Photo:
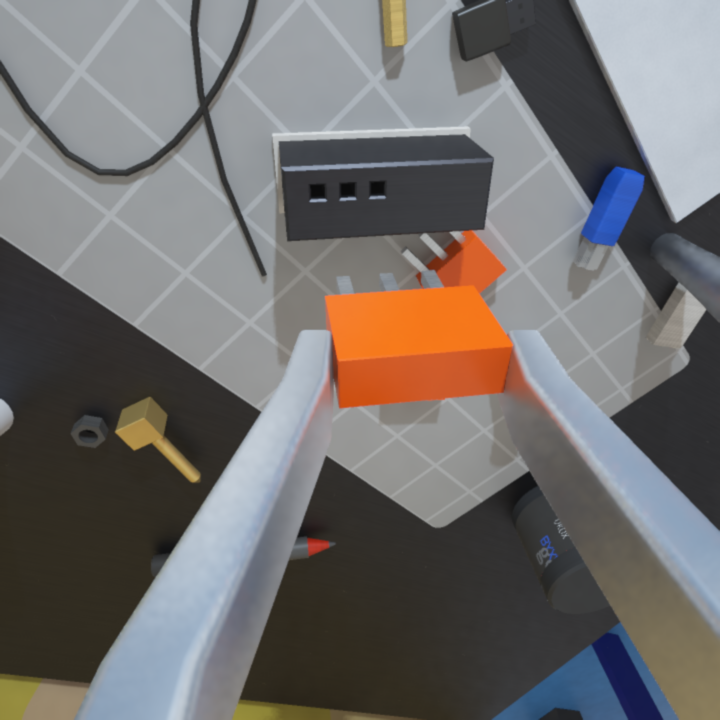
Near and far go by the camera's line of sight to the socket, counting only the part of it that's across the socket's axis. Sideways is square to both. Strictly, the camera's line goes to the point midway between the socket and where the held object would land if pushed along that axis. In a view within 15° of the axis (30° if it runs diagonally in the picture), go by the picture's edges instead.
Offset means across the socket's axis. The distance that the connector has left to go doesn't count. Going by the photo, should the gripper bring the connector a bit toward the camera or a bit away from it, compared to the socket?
A bit away from the camera, 1.4 mm.
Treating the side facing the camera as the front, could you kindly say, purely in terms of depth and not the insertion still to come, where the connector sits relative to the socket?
In front of it
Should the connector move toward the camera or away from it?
away
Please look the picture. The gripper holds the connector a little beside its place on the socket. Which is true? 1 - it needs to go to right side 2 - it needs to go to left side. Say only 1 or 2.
2
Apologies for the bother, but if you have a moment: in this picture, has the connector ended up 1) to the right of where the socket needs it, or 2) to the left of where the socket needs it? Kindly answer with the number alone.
1
